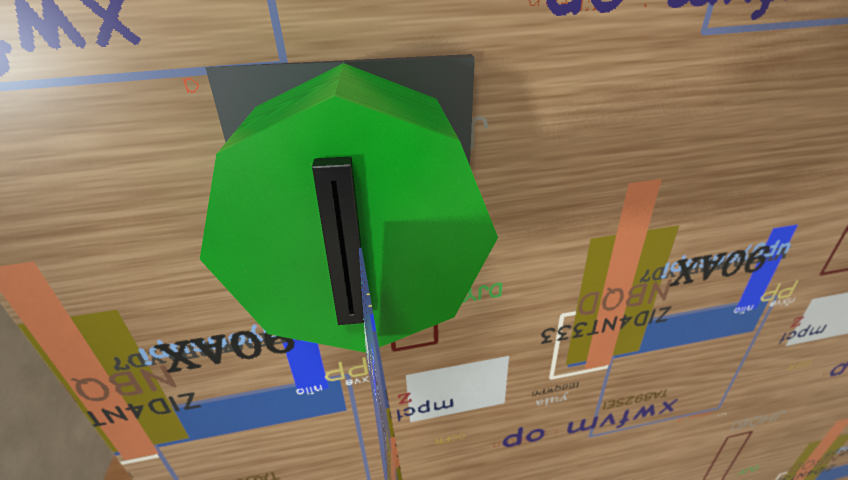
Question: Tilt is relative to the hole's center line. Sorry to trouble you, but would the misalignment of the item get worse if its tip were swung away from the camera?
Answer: No

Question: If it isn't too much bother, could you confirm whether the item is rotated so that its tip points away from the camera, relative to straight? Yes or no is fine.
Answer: No

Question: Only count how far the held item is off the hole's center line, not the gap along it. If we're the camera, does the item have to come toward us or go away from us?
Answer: toward us

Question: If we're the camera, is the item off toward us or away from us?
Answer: away from us

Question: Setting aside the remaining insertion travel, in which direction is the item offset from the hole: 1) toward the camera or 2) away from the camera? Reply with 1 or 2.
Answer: 2

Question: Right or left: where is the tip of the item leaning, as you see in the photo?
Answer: left

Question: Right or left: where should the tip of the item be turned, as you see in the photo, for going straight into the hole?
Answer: right

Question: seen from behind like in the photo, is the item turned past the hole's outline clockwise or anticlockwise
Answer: clockwise

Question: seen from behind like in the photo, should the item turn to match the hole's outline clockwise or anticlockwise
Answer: anticlockwise

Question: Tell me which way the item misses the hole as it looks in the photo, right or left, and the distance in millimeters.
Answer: Right, 8 millimeters
